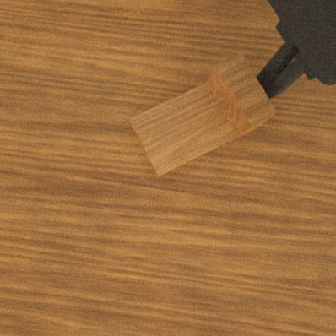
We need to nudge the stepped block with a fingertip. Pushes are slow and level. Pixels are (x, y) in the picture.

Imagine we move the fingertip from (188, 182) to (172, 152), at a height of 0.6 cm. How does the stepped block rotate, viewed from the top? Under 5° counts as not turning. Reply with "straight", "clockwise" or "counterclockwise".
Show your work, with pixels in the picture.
In the picture, it goes mostly up.
The center of mass is at (213, 111). Projected to the push's height, it's at (210, 115).
The push's line passes left of the center of mass.
Pushing up, left of the center of mass, turns it clockwise.
Answer: clockwise
